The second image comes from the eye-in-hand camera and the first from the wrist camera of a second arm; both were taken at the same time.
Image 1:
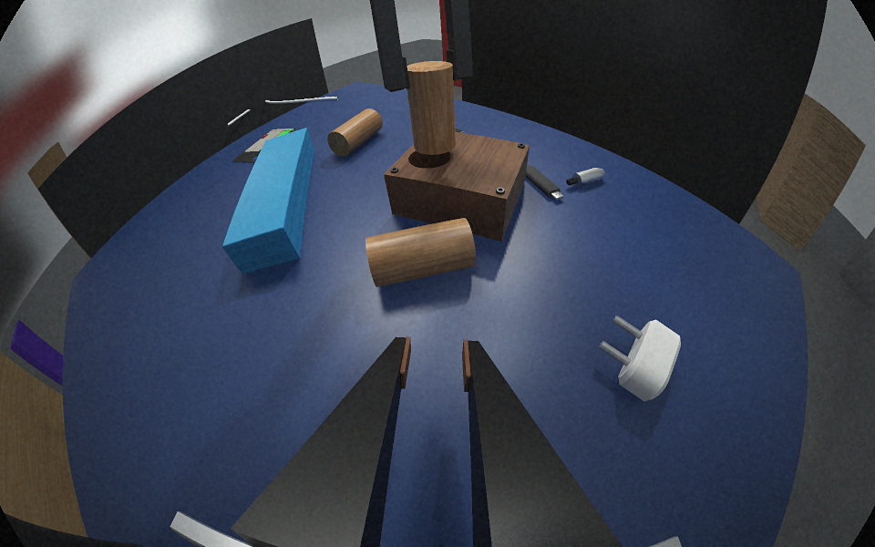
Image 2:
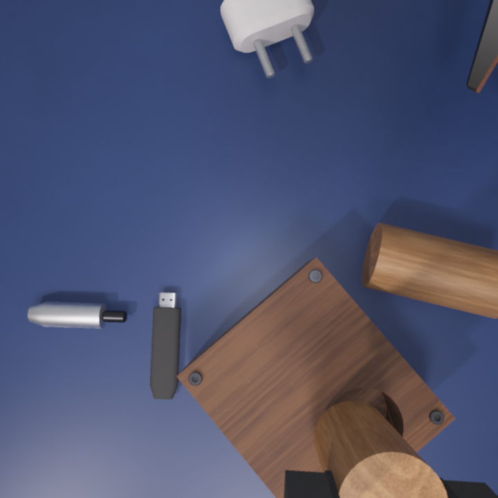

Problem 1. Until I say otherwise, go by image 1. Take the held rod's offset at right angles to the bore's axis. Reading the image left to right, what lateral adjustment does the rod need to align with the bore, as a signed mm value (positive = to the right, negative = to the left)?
-4.5 mm

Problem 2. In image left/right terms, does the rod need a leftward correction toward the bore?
Yes

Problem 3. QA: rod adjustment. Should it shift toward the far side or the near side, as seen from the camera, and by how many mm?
Near side, 5.5 mm

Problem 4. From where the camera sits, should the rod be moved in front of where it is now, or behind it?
in front

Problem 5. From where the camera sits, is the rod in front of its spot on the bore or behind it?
behind
